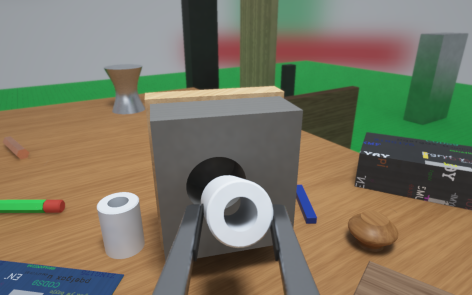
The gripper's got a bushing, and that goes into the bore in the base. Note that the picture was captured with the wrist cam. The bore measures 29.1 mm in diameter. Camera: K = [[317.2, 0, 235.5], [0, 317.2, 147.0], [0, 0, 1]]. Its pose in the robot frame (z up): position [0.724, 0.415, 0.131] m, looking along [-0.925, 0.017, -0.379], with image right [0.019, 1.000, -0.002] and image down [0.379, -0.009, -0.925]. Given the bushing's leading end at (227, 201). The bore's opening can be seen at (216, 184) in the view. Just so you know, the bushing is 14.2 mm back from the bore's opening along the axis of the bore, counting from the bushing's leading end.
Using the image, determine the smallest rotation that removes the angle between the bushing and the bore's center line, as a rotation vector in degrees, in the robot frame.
[-5, 23, 3]
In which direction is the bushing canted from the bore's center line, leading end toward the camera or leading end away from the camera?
away
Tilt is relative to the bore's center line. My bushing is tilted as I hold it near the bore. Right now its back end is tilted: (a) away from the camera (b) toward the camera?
b
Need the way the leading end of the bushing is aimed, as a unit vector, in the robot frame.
[-0.90, -0.16, -0.41]
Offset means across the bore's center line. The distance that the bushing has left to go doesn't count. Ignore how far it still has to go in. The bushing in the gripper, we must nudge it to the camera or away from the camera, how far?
To the camera, 2 mm.
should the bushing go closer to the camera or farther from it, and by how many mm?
closer to the camera, 2 mm
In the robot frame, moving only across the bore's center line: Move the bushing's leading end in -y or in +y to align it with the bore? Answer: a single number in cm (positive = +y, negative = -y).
-0.2
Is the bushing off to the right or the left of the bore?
It's off to the right.
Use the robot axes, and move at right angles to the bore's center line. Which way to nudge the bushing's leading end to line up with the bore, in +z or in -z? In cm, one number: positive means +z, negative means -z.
+0.1
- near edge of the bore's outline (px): (206, 159)
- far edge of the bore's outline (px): (226, 208)
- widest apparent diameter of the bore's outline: 61 px
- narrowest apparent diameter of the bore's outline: 52 px
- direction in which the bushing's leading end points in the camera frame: [-0.17, 0.04, 0.98]
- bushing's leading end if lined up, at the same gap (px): (222, 200)
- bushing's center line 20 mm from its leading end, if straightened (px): (238, 229)
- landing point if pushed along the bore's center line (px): (220, 186)
